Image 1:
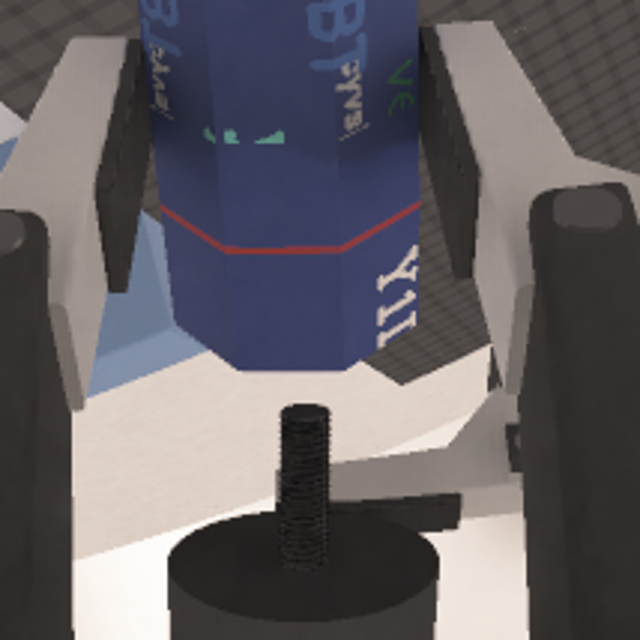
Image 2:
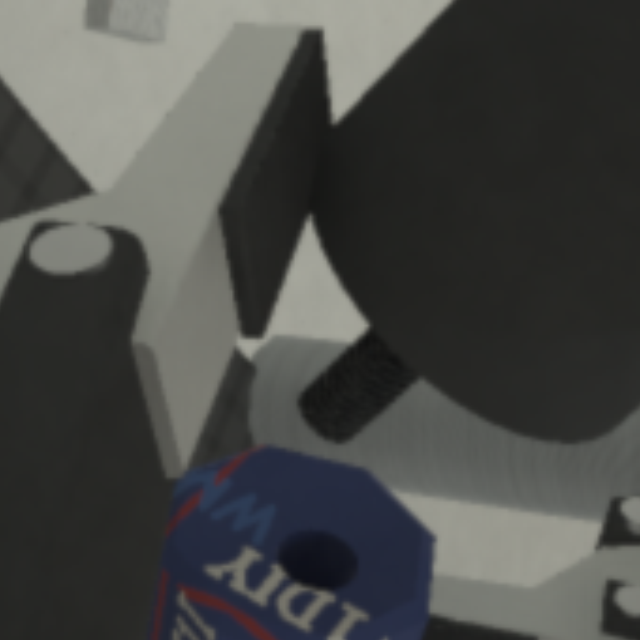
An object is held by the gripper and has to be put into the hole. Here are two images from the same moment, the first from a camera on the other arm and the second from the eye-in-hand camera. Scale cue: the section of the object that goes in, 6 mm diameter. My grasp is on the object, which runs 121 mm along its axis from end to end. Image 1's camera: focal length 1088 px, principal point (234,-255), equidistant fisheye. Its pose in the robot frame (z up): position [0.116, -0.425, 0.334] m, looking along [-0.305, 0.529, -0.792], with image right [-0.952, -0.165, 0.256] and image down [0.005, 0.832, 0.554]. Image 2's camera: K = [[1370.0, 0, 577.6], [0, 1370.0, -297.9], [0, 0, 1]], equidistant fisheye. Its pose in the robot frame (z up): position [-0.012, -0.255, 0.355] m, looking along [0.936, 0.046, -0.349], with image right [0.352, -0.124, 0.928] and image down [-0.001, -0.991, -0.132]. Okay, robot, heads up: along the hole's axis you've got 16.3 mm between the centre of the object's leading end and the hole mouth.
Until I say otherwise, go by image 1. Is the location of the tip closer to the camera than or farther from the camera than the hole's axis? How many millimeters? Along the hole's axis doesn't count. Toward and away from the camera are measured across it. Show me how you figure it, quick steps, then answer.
Image 1: tip at (305,410), hole at (320,317)
Image 2: tip at (325,416), hole at (317,560)
Let g be the gap along the axis, d the offset away from image 1's camera, and s the offset to the right in image 1
s ≈ -2.1 mm
In image 1 it looks 11.1 mm out along the axis: 0.78 g - 0.63 d - 0.01 s = 11.1
In image 2 it looks -2.5 mm across the axis (right is positive): -1.0 d - 0.03 s = -2.5
Solving: g = 16.3 mm, d = 2.6 mm
=> Farther, 2.6 mm

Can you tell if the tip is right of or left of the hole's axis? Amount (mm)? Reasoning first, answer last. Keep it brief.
Tip at (305,410), hole at (320,317)
Gap along the axis ≈ 16.3 mm
Pushed straight in, it lands at (299,304)
Its miss has a component of 20.2 px left
Scale that way ≈ 9.48 px/mm
Offset = 20.2 / 9.48 = 2.1 mm
=> Left, 2.1 mm

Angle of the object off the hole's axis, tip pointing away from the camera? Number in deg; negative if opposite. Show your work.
Tip at (305,410)
30 mm back along its center line: (302,625)
If it were straight, that would be at (313,563)
The difference has a component of 73.5 px closer to the camera
At about 5.85 px/mm, that's 73.5 / 5.85 = 12.6 mm
Its back end leans asin(12.6 / 30) = 25° that way, so its tip points farther from the camera
=> 25

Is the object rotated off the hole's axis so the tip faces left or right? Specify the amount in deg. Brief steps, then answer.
Tip at (305,410)
30 mm back along its center line: (302,625)
If it were straight, that would be at (313,563)
The difference has a component of 12.9 px left
At about 8.09 px/mm, that's 12.9 / 8.09 = 1.6 mm
Its back end leans asin(1.6 / 30) = 3° that way, so its tip points right
=> Right, 3°
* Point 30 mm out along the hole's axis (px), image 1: (328,499)
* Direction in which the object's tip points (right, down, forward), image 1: [0.00, -0.96, 0.28]
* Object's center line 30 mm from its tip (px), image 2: (558,196)
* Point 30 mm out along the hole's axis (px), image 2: (382,323)
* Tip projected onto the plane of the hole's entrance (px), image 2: (295,535)

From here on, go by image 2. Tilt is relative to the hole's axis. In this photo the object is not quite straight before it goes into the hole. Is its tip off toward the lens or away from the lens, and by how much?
Toward the lens, 2°

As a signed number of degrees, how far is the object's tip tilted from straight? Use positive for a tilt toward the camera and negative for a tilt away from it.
+2°
